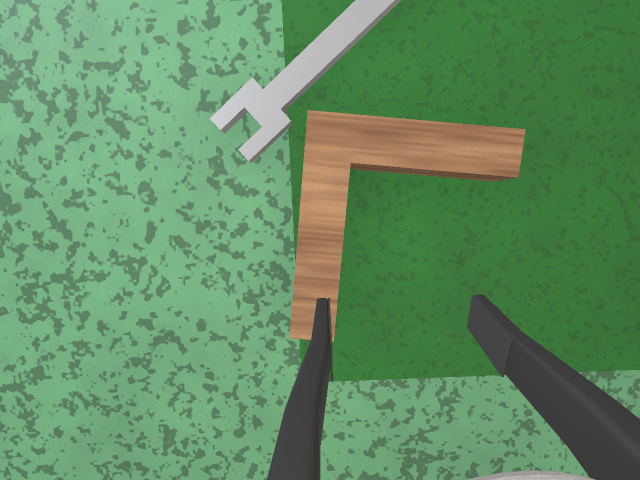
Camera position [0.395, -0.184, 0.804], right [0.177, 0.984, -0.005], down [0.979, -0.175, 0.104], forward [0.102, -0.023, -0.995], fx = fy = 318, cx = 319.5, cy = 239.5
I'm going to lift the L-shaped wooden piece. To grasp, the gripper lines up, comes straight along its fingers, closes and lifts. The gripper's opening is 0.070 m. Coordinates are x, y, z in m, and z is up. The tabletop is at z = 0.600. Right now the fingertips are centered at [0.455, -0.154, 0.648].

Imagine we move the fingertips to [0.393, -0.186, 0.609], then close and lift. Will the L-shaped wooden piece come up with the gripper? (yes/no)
yes
